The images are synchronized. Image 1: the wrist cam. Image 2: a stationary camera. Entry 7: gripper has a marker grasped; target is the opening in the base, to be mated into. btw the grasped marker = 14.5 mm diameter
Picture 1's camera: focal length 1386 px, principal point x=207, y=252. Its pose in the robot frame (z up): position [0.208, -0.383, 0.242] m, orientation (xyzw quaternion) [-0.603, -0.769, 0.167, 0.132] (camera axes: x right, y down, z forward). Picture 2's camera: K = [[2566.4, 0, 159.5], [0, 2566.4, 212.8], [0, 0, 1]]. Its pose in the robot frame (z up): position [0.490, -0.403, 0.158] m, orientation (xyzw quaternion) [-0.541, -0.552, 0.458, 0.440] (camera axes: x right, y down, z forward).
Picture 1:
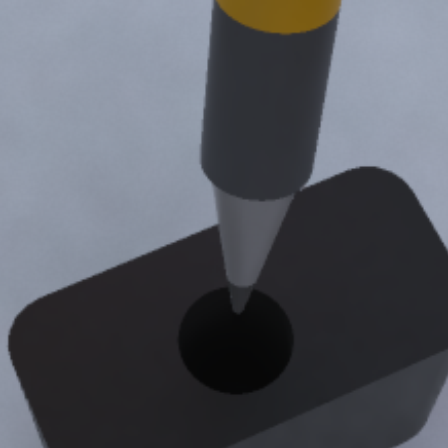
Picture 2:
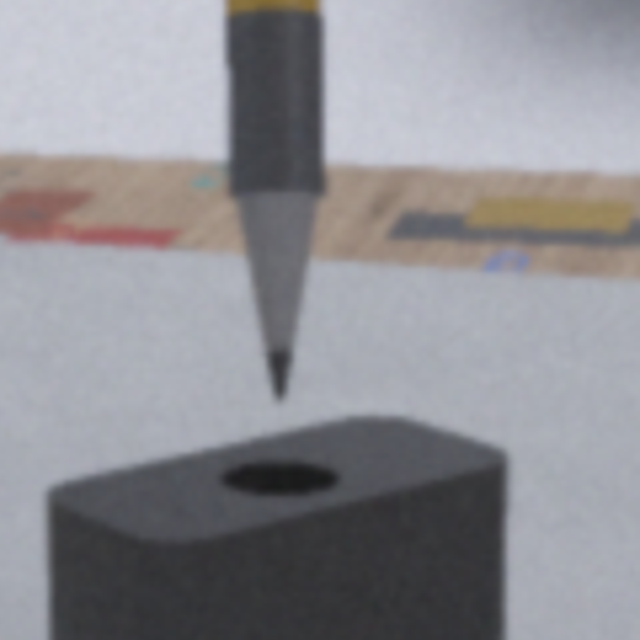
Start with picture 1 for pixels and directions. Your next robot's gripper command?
Swing the marker's top 3° left and 18° toward the camera, pivoting on its lower end. Then slide it straight in.
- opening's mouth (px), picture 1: x=235, y=339
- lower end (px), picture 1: x=237, y=309
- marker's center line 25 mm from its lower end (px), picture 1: x=253, y=186
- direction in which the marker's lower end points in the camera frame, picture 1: [-0.06, 0.67, 0.74]
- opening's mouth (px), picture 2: x=280, y=478
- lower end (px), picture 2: x=279, y=403
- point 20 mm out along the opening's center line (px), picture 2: x=280, y=343
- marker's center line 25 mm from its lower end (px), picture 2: x=277, y=229
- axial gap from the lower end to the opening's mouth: 11.2 mm
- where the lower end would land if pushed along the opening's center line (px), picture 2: x=280, y=477
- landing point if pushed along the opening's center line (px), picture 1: x=236, y=337
